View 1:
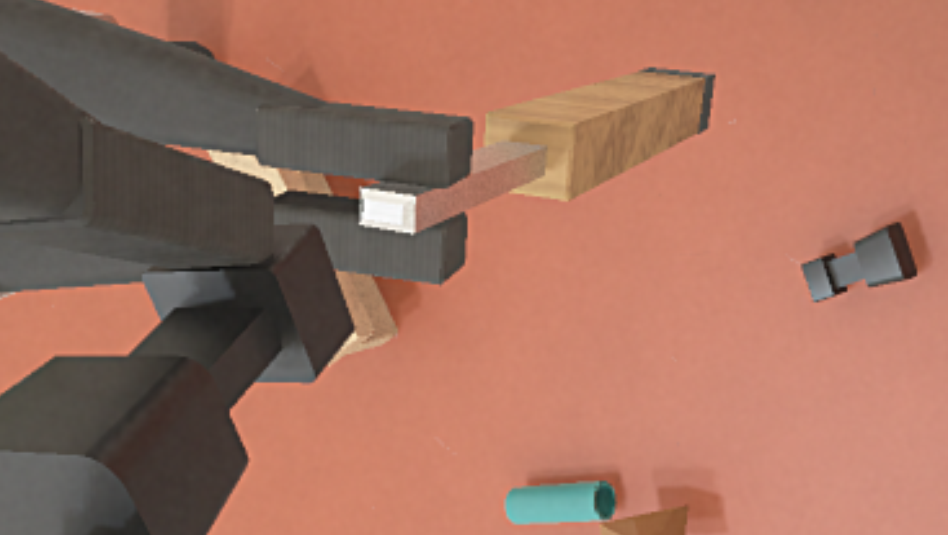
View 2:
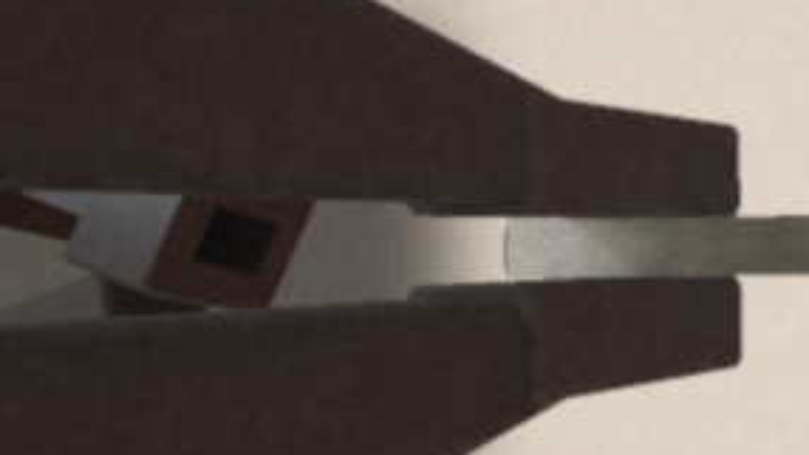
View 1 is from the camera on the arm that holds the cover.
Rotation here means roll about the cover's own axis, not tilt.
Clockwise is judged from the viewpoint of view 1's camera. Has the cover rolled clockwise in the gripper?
Yes

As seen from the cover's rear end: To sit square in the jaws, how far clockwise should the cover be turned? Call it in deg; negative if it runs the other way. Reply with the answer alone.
-2
